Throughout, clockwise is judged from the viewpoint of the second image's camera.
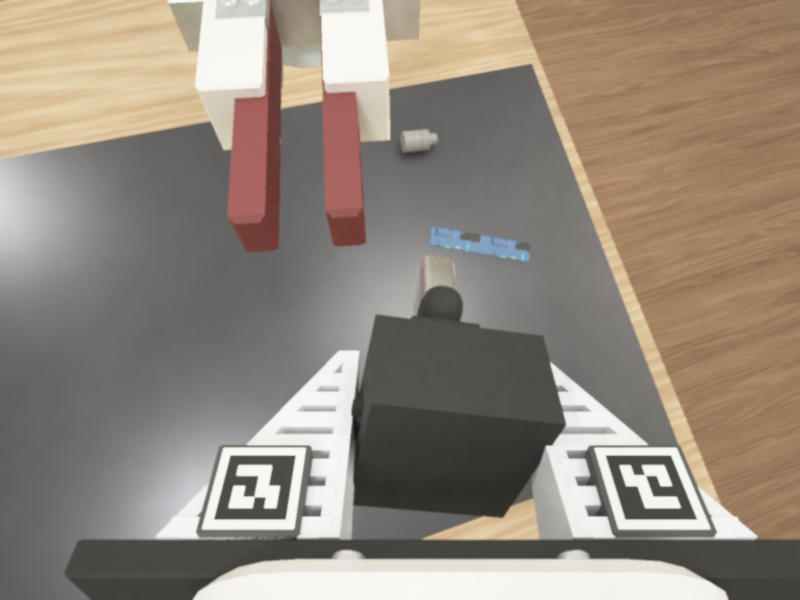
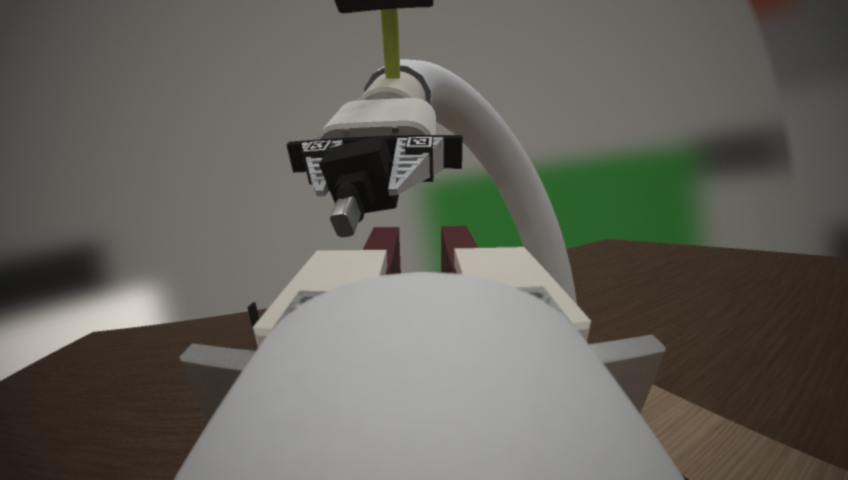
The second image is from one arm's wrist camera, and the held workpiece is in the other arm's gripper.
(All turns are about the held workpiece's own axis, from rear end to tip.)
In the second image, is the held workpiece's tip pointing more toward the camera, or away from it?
Toward
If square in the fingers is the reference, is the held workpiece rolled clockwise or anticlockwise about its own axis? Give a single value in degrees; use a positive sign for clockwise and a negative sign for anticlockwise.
-10
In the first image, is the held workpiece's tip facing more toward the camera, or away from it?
Away
